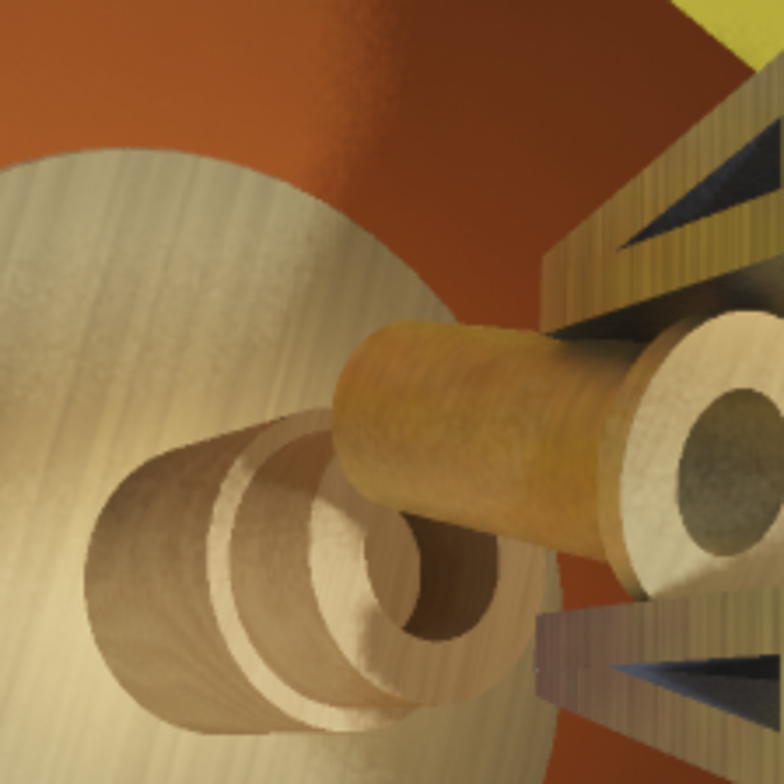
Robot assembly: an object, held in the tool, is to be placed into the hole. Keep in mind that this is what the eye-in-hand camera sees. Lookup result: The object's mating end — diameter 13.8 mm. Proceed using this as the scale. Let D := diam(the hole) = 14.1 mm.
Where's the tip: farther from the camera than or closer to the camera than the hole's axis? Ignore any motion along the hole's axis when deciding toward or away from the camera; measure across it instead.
closer
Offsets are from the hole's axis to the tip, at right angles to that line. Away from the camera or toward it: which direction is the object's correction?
Away from the camera.
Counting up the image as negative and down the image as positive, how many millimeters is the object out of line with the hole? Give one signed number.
-11 mm
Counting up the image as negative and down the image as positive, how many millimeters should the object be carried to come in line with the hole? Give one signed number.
+11 mm
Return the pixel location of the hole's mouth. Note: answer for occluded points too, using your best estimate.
x=434, y=556
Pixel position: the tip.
x=409, y=415
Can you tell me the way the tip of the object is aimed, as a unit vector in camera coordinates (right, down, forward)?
[-0.63, -0.21, 0.74]
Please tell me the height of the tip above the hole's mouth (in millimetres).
11
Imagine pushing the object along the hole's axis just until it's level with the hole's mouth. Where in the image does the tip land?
x=321, y=439
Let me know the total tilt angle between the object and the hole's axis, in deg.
15
